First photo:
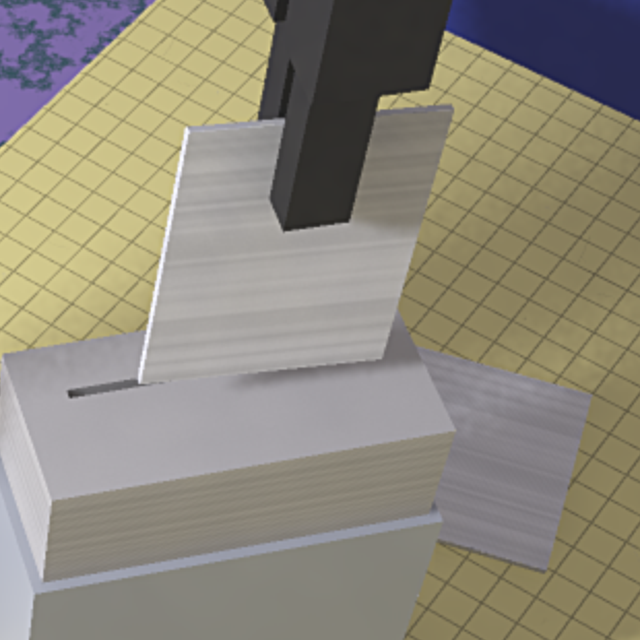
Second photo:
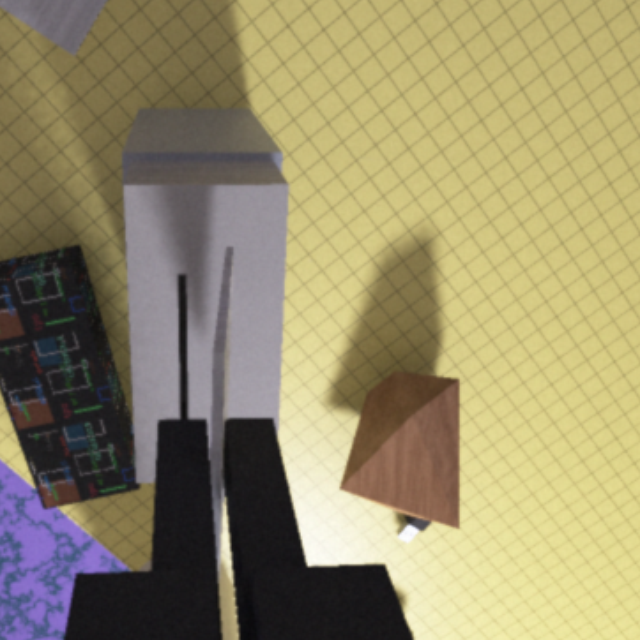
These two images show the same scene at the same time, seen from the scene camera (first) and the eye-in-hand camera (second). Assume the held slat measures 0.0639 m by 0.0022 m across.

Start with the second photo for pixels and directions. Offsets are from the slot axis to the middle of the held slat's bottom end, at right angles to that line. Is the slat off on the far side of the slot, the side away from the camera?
No
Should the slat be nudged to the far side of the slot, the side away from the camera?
Yes
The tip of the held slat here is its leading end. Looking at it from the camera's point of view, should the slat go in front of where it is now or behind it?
behind
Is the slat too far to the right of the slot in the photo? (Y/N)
Y
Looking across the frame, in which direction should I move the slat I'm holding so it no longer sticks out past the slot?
To the left.
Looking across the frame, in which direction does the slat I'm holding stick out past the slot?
To the right.
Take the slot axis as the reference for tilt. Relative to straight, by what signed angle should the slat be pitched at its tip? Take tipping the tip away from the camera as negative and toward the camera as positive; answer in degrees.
+4°
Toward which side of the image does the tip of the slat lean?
Right
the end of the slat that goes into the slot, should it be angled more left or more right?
left
